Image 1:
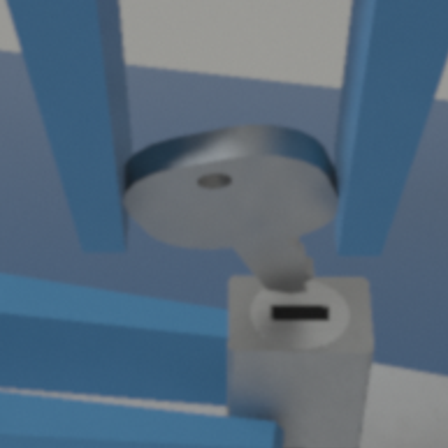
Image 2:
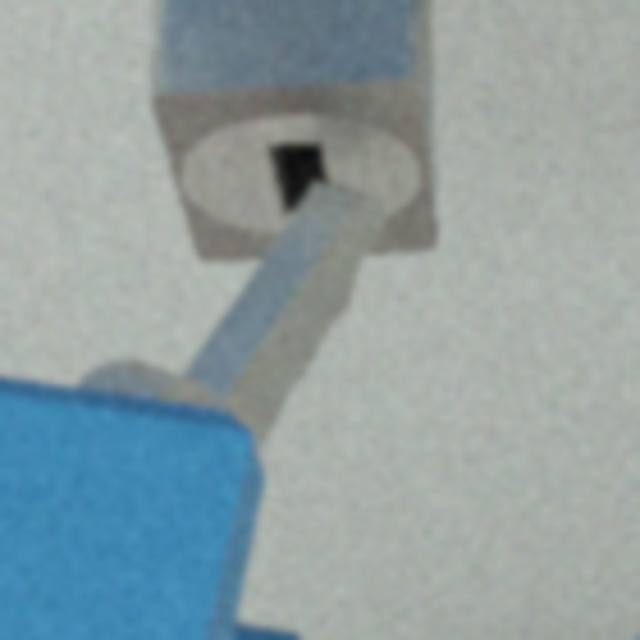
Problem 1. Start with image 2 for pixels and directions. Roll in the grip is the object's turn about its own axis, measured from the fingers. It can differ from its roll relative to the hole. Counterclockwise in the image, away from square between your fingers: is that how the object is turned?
Yes
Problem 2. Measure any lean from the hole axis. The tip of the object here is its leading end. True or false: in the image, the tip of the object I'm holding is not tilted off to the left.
True
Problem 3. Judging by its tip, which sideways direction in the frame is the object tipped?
Right
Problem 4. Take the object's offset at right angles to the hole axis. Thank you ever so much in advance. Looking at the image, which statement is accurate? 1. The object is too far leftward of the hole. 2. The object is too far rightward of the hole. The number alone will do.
2
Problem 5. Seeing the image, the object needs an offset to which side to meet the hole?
The left
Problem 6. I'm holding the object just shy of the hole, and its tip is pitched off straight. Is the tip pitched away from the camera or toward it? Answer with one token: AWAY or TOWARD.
AWAY
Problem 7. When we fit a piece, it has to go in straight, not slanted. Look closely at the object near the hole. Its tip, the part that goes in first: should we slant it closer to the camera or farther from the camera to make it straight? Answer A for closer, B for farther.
A
